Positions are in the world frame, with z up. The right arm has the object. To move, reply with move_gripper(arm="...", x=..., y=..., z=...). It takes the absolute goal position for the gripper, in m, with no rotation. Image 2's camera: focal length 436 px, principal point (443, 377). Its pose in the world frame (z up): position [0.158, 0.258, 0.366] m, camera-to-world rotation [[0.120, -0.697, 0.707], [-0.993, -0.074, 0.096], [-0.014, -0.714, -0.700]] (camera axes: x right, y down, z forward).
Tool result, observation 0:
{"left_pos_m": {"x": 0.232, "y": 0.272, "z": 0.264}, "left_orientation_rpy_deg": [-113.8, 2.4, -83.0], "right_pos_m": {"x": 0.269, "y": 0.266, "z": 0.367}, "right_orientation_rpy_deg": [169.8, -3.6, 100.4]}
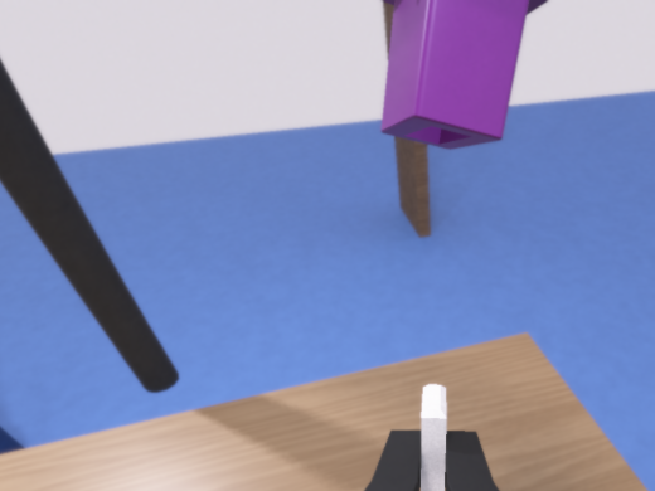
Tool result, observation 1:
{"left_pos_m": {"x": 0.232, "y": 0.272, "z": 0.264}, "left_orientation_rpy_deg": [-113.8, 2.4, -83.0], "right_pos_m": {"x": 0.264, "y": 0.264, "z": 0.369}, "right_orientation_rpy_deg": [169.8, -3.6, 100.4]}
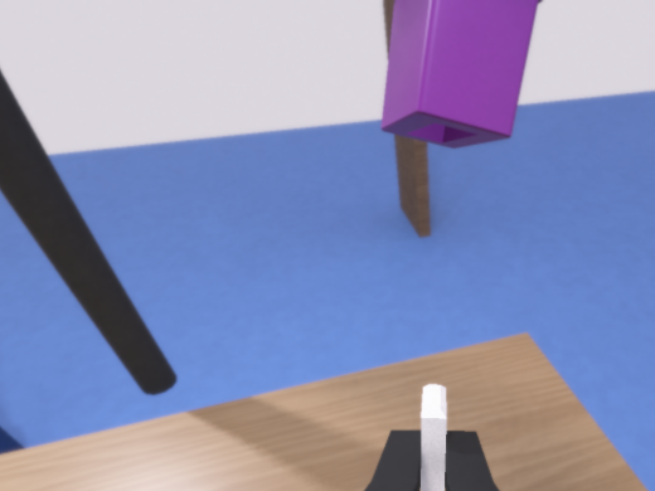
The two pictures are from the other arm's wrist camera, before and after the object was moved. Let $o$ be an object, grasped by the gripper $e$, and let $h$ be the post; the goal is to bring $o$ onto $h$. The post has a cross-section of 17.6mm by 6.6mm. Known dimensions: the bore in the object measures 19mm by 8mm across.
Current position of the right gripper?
{"x": 0.264, "y": 0.264, "z": 0.369}
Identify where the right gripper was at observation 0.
{"x": 0.269, "y": 0.266, "z": 0.367}
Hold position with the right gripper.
move_gripper(arm="right", x=0.264, y=0.264, z=0.369)
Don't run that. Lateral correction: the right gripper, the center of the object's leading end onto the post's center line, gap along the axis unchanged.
move_gripper(arm="right", x=0.276, y=0.266, z=0.365)
